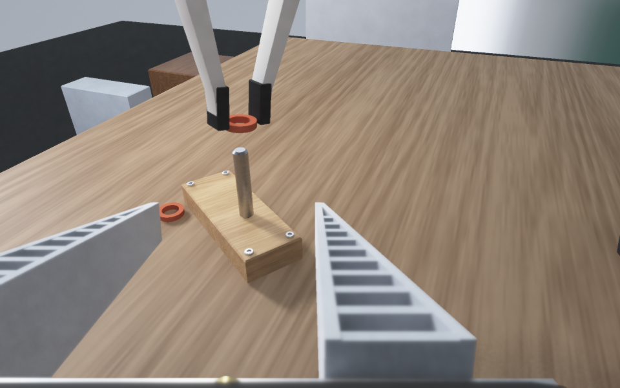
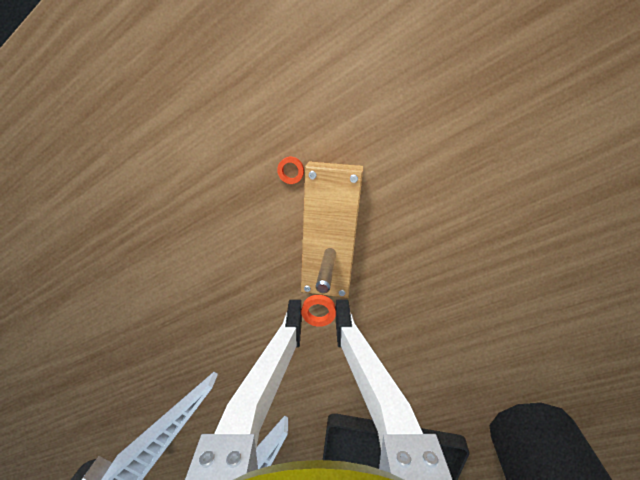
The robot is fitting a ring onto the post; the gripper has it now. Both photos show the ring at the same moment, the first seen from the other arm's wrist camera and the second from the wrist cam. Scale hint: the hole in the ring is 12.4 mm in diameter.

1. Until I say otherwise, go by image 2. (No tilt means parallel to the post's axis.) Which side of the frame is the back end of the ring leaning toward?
Right
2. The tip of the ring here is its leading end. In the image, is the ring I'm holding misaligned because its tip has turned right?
No
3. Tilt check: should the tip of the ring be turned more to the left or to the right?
right
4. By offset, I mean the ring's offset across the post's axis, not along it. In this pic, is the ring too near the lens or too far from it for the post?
Too far
